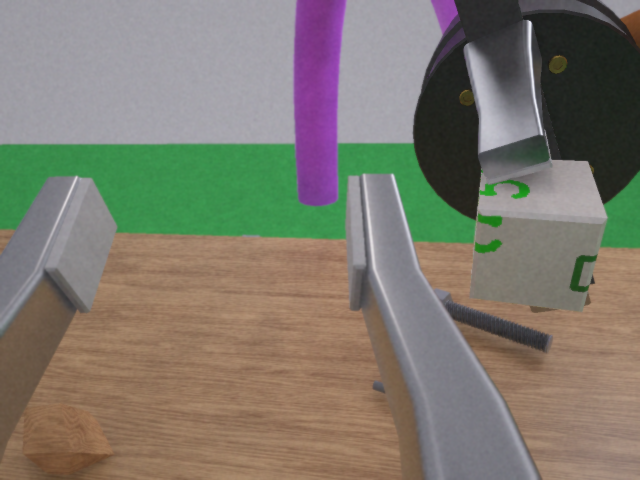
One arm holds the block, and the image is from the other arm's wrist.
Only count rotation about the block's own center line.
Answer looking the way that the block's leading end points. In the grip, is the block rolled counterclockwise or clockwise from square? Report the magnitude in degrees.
counterclockwise, 22°
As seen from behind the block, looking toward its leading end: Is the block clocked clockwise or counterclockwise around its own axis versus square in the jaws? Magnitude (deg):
counterclockwise, 22°
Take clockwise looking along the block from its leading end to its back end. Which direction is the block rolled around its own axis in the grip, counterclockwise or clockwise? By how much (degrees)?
clockwise, 22°
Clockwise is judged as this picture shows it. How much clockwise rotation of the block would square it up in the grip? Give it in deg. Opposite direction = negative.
-22
